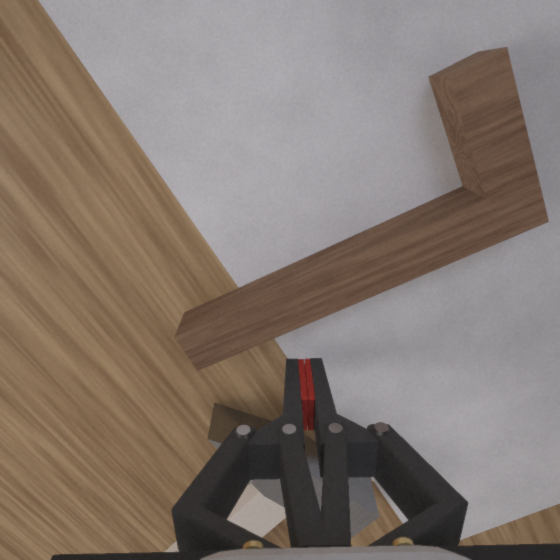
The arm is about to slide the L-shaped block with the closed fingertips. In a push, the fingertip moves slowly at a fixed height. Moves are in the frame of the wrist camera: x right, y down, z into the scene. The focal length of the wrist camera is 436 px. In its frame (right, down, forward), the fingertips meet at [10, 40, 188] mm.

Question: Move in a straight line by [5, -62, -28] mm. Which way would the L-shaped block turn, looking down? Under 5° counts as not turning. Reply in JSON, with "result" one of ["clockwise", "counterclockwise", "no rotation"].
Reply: {"result": "clockwise"}

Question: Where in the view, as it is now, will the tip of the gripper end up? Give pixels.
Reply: [321, 221]

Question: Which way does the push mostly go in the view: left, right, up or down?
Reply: up

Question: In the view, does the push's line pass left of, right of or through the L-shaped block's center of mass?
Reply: Left of it

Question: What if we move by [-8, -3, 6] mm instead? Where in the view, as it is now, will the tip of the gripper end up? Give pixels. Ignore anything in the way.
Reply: [284, 364]

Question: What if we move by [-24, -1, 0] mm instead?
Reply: [247, 370]

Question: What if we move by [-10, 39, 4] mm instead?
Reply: [280, 459]
